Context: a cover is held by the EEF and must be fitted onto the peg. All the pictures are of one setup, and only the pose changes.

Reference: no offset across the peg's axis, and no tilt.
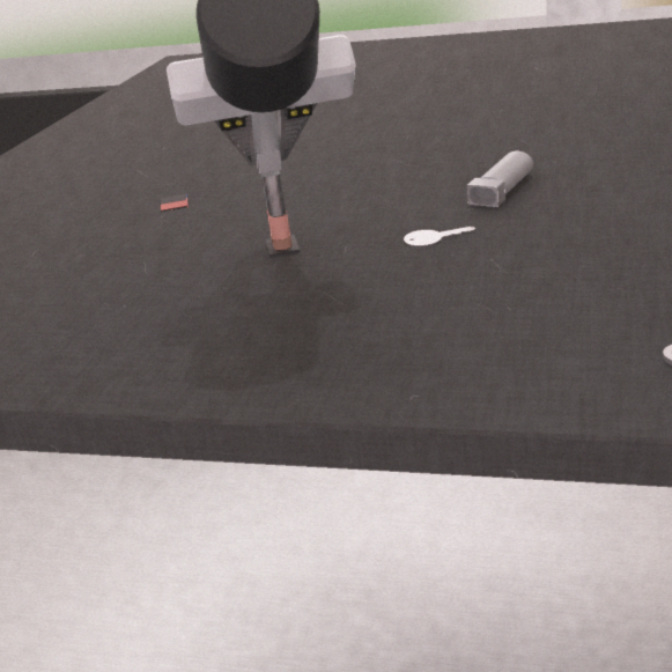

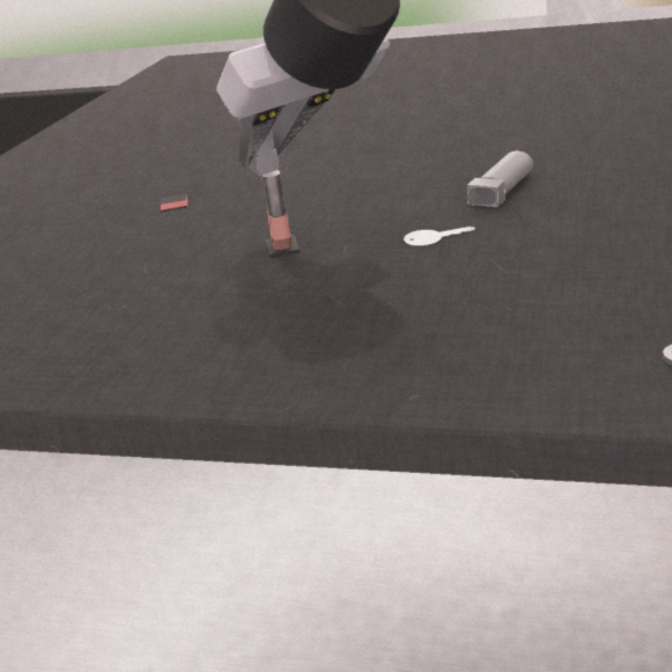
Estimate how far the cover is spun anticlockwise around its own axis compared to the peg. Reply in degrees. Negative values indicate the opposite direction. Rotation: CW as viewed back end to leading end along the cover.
16
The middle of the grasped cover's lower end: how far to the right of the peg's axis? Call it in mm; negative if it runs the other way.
-5
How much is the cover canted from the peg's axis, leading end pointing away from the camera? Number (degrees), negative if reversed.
5
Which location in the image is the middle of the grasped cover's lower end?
[263, 167]
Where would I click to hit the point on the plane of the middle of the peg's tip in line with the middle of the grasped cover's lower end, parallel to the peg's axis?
[264, 173]
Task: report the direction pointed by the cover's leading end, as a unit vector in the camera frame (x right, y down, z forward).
[0.13, 0.83, 0.55]
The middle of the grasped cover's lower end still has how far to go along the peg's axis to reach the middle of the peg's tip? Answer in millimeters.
5 mm

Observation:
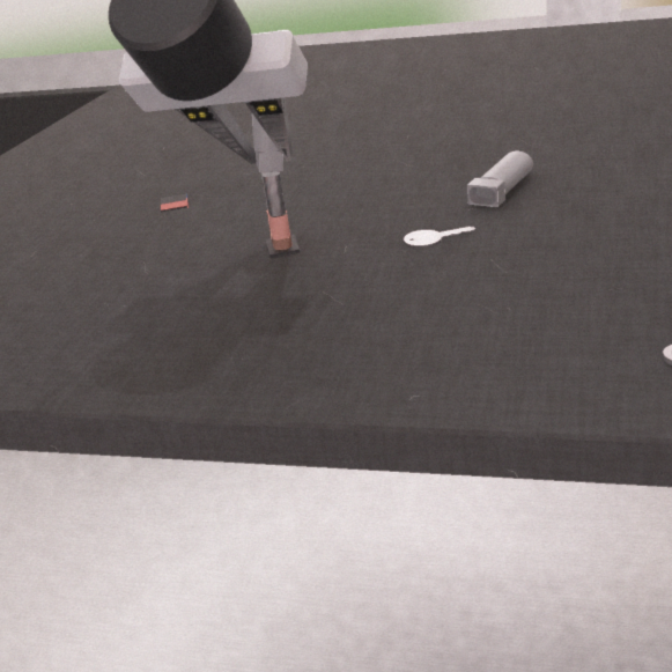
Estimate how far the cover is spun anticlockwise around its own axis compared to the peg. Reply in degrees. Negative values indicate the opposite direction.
2
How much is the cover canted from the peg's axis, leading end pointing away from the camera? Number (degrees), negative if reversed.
1
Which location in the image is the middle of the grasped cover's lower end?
[269, 166]
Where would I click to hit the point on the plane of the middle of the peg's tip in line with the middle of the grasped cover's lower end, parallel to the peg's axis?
[270, 173]
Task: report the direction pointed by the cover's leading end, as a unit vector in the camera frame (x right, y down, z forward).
[0.01, 0.88, 0.47]
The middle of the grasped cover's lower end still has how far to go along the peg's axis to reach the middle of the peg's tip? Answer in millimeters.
5 mm
